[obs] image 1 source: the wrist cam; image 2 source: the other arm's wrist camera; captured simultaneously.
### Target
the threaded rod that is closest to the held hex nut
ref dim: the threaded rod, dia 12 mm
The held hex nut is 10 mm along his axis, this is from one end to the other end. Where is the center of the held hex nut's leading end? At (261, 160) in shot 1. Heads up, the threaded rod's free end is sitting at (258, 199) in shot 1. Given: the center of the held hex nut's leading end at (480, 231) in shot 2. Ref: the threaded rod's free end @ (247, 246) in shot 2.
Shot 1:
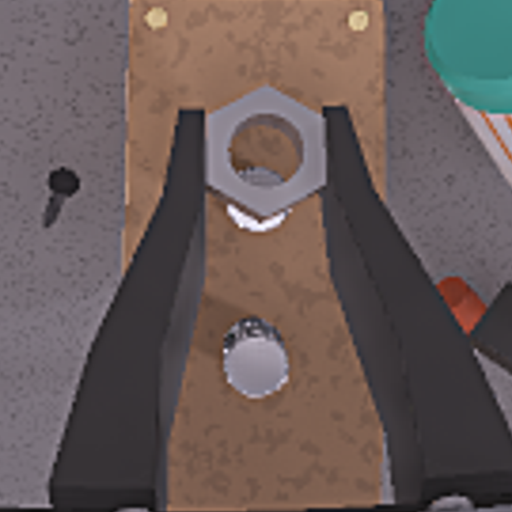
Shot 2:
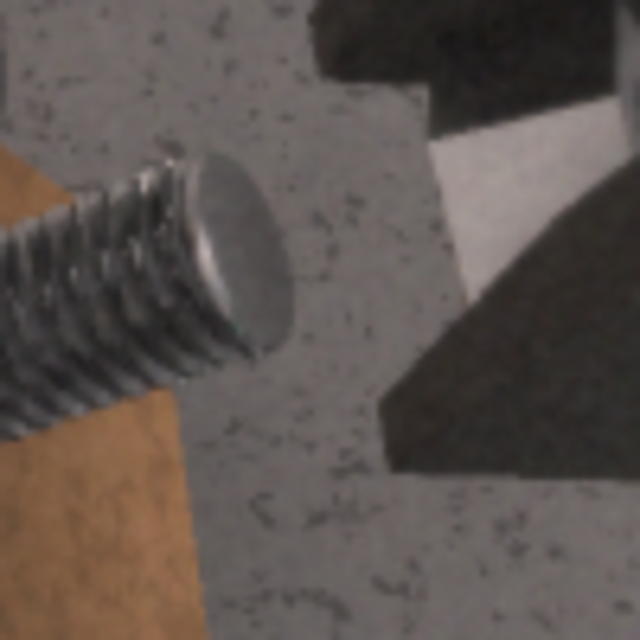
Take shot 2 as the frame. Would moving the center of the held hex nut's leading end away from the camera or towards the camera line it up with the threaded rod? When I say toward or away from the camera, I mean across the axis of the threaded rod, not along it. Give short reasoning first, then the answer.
Leading end at (480, 231), threaded rod at (247, 246)
Gap along the axis ≈ 10.6 mm
Pushed straight on, it lands at (307, 293)
Its miss has a component of 39.8 px away from the camera
Scale that way ≈ 6.52 px/mm
Offset = 39.8 / 6.52 = 6.1 mm
Final answer: towards

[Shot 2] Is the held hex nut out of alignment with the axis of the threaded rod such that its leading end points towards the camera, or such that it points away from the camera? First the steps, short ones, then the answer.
If it were straight, the held hex nut would be seen about 72° from end-on
It's seen about 79° from end-on
Its back end leans 79 - 72 = 7° away from the camera, so its leading end points towards the camera
Final answer: towards

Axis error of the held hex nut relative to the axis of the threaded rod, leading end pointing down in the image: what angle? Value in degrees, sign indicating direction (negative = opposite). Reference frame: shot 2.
-6

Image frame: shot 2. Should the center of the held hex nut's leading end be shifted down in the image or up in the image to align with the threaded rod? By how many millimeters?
up, 3.5 mm

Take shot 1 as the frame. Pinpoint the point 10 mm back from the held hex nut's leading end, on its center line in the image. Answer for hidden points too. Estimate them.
(266, 150)

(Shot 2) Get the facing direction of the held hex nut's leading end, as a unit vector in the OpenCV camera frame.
[-0.90, 0.23, 0.37]

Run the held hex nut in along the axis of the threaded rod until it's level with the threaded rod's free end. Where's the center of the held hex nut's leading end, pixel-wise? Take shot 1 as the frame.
(259, 161)
